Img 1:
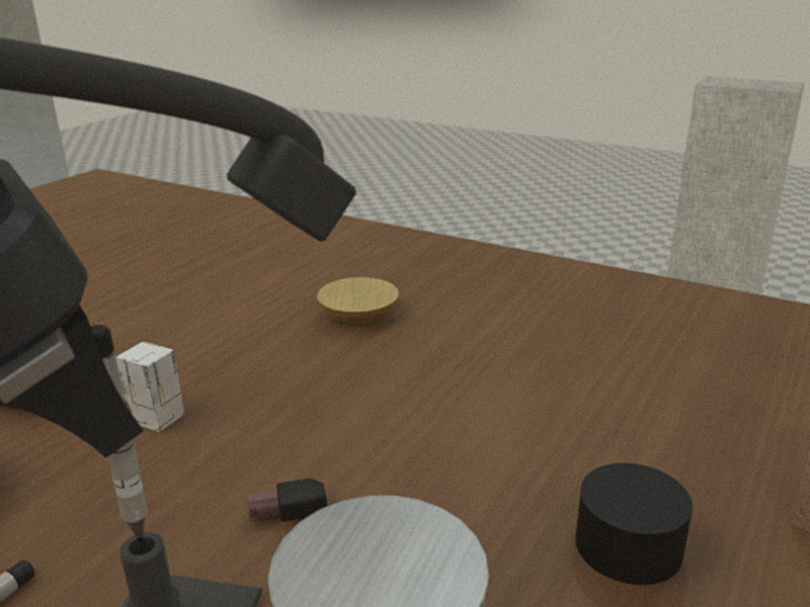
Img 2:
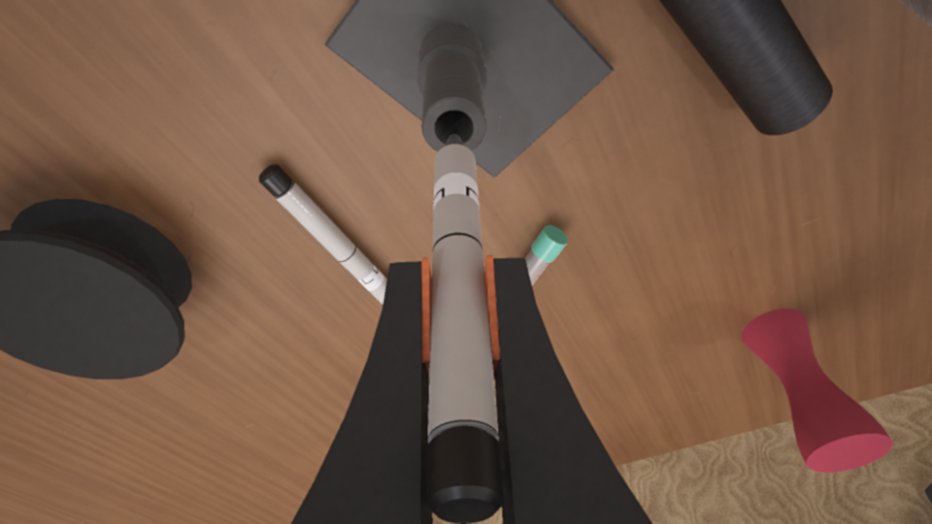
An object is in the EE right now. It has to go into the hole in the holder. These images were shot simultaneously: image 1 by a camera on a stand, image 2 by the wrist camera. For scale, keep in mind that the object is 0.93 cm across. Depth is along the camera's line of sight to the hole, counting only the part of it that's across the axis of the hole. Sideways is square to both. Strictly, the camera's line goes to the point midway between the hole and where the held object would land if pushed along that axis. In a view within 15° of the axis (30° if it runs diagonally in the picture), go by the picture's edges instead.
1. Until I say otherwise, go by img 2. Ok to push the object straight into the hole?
Yes. It's lined up and straight, so push it straight in.
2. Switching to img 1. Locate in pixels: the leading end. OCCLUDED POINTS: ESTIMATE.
(140, 542)
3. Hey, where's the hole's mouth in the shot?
(141, 546)
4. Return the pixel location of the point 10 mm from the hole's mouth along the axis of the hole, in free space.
(137, 525)
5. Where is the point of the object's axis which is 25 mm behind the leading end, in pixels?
(129, 490)
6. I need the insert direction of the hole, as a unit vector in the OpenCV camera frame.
[0.01, 0.90, 0.44]
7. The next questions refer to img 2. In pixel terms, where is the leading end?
(454, 131)
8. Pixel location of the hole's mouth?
(454, 128)
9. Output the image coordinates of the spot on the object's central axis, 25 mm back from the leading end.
(455, 189)
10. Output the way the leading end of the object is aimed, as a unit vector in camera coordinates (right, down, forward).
[-0.03, -0.67, 0.74]
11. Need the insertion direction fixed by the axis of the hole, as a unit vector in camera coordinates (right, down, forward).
[-0.04, -0.67, 0.74]
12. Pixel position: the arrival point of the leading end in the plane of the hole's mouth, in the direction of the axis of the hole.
(454, 128)
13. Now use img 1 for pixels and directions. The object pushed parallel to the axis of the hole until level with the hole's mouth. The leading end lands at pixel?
(141, 546)
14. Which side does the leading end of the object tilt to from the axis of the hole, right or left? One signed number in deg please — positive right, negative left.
0
